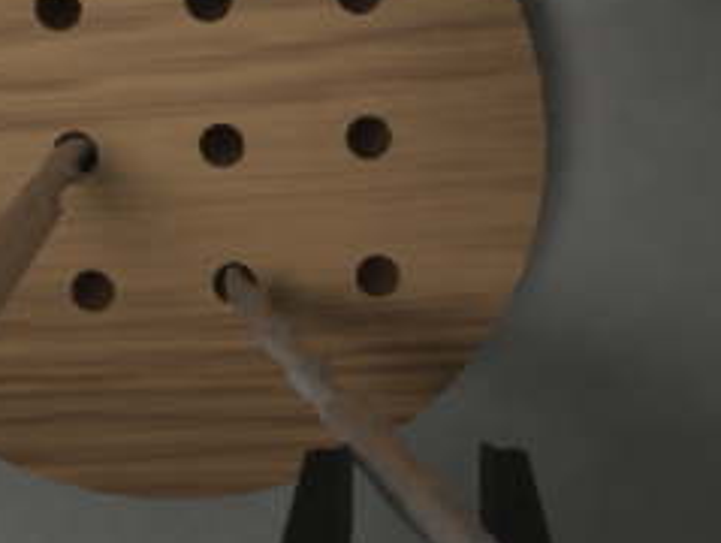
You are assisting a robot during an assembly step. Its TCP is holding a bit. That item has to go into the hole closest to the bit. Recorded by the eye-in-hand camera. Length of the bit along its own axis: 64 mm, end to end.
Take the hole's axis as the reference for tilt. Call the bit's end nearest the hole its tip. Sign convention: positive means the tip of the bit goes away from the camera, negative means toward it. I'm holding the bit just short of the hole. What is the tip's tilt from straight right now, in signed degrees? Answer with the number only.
8
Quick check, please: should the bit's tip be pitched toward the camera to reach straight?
Yes
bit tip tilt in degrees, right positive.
-18
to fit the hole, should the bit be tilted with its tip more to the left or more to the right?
right
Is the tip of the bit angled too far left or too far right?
Too far left
